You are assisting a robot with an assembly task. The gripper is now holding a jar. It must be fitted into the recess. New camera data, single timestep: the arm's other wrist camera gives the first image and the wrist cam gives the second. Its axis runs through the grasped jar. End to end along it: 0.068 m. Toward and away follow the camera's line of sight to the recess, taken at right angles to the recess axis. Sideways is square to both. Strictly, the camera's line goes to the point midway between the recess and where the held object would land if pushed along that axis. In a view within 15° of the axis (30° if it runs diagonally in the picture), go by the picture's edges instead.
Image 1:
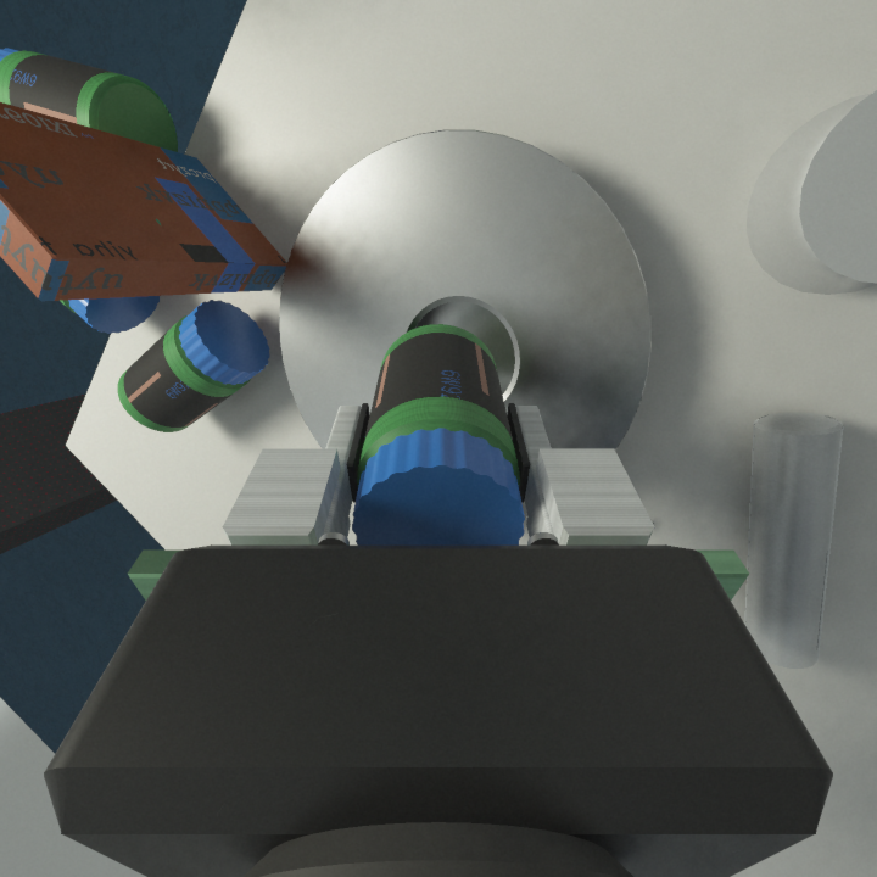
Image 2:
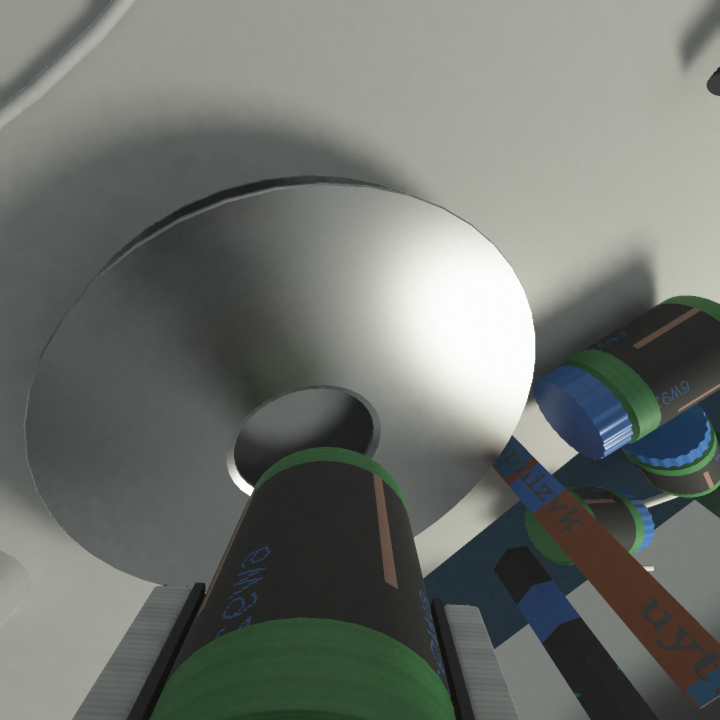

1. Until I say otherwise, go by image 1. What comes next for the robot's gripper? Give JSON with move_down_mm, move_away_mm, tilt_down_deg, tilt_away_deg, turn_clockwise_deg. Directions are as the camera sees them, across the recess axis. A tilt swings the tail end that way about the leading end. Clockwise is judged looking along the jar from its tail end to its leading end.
{"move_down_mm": -1.4, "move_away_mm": -0.3, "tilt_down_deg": -24, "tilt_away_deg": 8, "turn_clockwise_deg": 0}
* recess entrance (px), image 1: x=458, y=360
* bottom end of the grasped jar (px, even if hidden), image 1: x=438, y=376
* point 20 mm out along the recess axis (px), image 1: x=441, y=370
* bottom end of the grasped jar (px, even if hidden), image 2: x=327, y=514
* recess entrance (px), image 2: x=308, y=449
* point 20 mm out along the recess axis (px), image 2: x=325, y=503
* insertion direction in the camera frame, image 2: [-0.33, -0.50, 0.80]
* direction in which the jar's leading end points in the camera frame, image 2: [-0.02, -0.24, 0.97]
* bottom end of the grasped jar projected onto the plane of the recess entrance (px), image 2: x=307, y=446
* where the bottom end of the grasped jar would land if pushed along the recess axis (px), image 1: x=459, y=363
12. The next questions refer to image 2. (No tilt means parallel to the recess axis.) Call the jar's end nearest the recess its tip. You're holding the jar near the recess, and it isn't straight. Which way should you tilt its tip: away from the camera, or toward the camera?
toward
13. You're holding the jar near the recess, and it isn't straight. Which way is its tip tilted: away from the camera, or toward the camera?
away
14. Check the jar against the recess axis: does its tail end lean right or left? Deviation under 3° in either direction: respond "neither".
left
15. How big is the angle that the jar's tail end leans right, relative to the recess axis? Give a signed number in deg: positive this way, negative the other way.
-14
